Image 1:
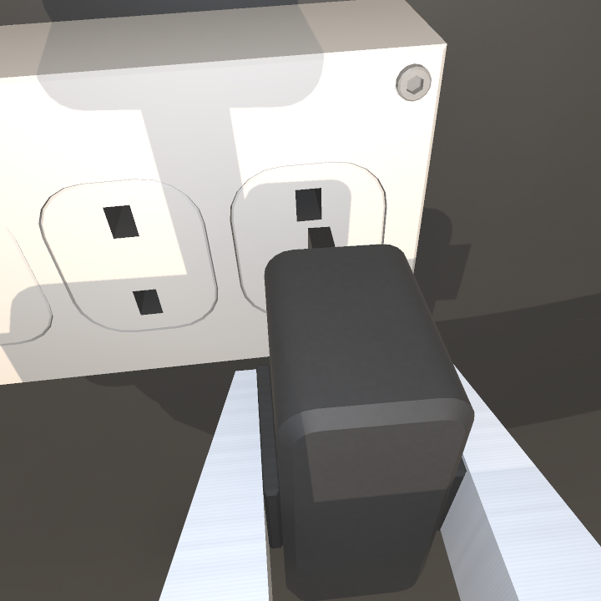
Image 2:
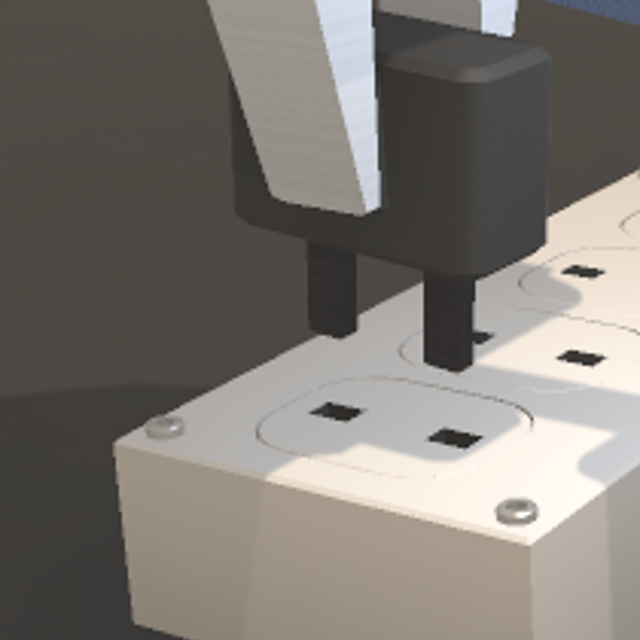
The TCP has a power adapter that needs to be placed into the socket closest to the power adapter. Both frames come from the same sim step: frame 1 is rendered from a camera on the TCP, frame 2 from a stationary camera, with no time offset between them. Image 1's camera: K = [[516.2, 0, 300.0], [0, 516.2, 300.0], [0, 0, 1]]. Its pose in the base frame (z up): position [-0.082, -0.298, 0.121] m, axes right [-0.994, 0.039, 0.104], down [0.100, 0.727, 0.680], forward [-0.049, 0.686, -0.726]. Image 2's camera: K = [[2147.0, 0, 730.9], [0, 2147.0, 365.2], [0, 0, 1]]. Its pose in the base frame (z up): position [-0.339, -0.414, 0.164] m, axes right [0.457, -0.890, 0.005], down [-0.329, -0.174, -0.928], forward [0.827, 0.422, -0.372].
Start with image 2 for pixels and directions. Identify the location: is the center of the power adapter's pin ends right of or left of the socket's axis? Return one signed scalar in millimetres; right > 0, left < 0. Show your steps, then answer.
Leading end at (390, 349), socket at (395, 425)
Gap along the axis ≈ 12.5 mm
Pushed straight in, it lands at (394, 424)
Its miss has a component of 0.3 px left
Scale that way ≈ 6.55 px/mm
Offset = 0.3 / 6.55 = 0.0 mm
Answer: 0.0

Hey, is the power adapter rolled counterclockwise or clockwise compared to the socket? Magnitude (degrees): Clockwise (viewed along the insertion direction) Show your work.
Across its leading end, its midline runs from (317, 328) to (466, 371)
Matched to the socket, that would run from (315, 329) to (468, 370)
So it's rolled about 2° clockwise
Answer: Clockwise, 2 degrees

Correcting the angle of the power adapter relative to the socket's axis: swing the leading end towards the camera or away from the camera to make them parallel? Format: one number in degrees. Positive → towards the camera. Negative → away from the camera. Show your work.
Leading end at (390, 349)
30 mm back along its center line: (388, 161)
If it were straight, that would be at (379, 159)
The difference has a component of 1.7 px towards the camera
At about 1.91 px/mm, that's 1.7 / 1.91 = 0.9 mm
Its back end leans asin(0.9 / 30) = 2° that way, so its leading end points away from the camera
Answer: 2

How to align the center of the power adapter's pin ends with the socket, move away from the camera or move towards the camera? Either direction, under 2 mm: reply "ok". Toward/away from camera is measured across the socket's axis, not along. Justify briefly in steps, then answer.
Image 2: leading end at (390, 349), socket at (395, 425)
Image 1: leading end at (317, 286), socket at (310, 248)
Let g be the gap along the axis, d the offset away from image 2's camera, and s the offset to the right in image 2
s ≈ 0.0 mm
In image 2 it looks 11.5 mm out along the axis: 0.92 g + 0.39 d = 11.5
In image 1 it looks 0.0 mm across the axis (right is positive): -0.87 d - 0.49 s = 0.0
Solving: g = 12.5 mm, d = 0.0 mm
Answer: ok
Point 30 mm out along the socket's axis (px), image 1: (330, 352)
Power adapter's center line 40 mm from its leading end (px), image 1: (353, 463)
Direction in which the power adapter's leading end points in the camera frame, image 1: [-0.10, -0.64, 0.76]
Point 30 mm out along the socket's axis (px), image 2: (384, 240)
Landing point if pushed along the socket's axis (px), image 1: (310, 248)
